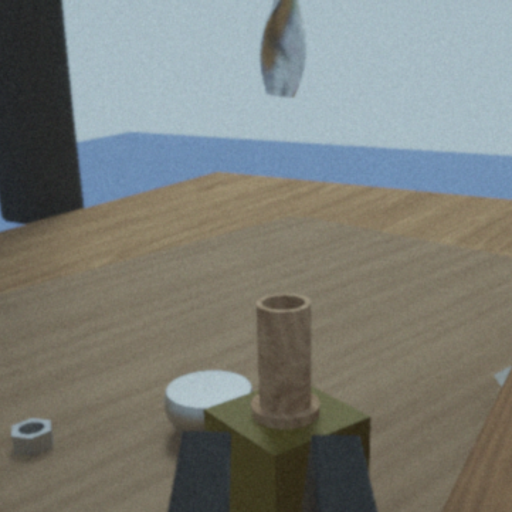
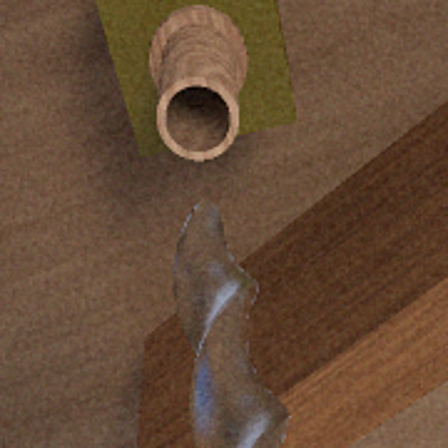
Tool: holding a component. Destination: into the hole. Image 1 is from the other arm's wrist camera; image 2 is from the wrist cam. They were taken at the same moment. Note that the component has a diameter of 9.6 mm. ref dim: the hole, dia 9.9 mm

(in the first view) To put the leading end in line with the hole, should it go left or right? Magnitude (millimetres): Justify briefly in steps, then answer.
Leading end at [280, 95], hole at [283, 302]
Gap along the axis ≈ 44.7 mm
Pushed straight in, it lands at [284, 298]
Its miss has a component of 0.9 px right
Scale that way ≈ 4.39 px/mm
Offset = 0.9 / 4.39 = 0.2 mm
Final answer: left, 0.2 mm
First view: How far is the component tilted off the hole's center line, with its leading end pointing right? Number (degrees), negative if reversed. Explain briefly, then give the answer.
Leading end at [280, 95]
10 mm back along its center line: [283, 44]
If it were straight, that would be at [279, 44]
The difference has a component of 4.6 px right
At about 4.92 px/mm, that's 4.6 / 4.92 = 0.9 mm
Its rear end leans asin(0.9 / 10) = 5° that way, so its leading end points left
Final answer: -5
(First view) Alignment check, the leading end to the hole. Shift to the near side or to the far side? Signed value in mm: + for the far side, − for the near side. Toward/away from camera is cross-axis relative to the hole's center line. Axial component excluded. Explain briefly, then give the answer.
The first view: leading end at [280, 95], hole at [283, 302]
The second view: leading end at [206, 238], hole at [197, 119]
Let g be the gap along the axis, d the offset away from the first view's camera, and s the offset to the right in the first view
s ≈ 0.2 mm
In the first view it looks 43.1 mm out along the axis: 0.94 g + 0.34 d = 43.1
In the second view it looks 13.1 mm out along the axis: 0.35 g - 0.87 d + 0.36 s = 13.1
Solving: g = 44.8 mm, d = 3.0 mm
Final answer: -3.0
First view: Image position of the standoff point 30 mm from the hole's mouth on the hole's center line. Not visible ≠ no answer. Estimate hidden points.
[280, 169]
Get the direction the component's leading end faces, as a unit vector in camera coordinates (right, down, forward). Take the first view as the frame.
[-0.05, 0.93, 0.38]
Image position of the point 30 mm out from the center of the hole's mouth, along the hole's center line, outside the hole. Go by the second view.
[196, 205]
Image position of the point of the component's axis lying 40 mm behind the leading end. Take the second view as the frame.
[244, 441]
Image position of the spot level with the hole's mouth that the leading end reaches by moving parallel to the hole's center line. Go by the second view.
[206, 102]
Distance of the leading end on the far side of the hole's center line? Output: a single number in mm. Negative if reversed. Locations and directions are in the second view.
-2.6
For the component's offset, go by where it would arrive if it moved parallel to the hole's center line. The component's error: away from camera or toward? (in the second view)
Toward the camera.
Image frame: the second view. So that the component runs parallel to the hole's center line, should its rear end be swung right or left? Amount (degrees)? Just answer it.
left, 5°
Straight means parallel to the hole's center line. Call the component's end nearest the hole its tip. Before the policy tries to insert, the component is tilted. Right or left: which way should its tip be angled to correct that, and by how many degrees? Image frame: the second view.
Right, 5 degrees
